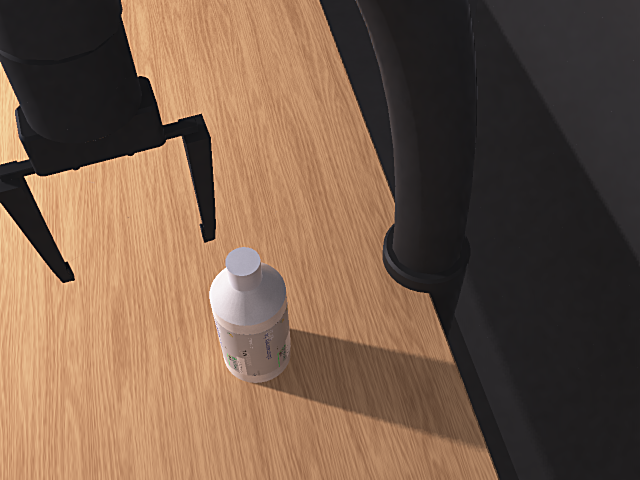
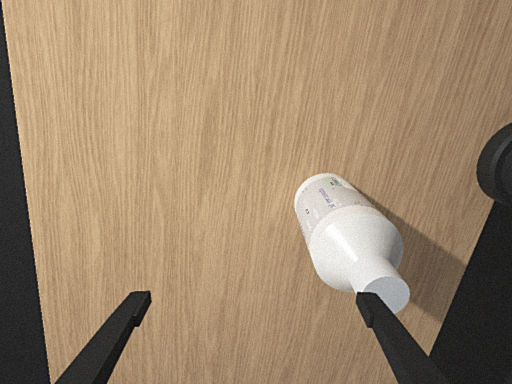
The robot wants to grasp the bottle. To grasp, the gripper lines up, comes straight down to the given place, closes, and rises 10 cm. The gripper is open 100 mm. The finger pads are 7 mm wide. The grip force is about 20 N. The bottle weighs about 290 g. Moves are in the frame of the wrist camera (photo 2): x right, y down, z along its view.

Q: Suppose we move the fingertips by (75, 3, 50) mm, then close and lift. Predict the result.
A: It's held firmly, and lifts cleanly.

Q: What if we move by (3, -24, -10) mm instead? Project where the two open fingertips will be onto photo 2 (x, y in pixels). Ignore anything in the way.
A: (150, 250) and (369, 251)

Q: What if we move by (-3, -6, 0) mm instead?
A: (145, 282) and (349, 283)
